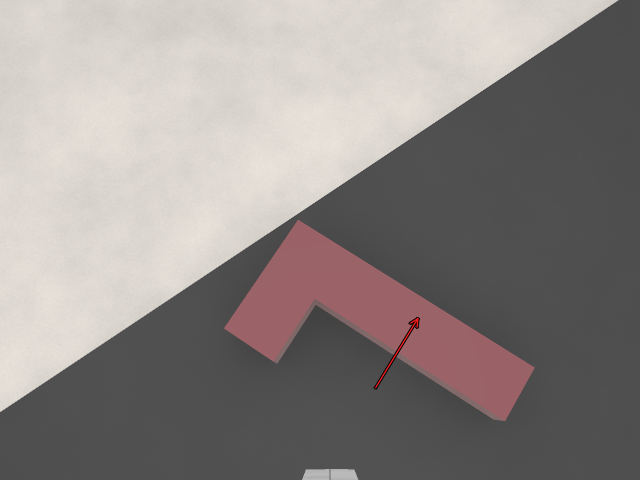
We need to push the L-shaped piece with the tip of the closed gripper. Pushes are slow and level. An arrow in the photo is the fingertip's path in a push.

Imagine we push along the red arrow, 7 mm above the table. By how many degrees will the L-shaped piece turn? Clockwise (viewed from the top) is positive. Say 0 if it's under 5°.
-20

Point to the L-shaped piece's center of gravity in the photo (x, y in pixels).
[368, 318]
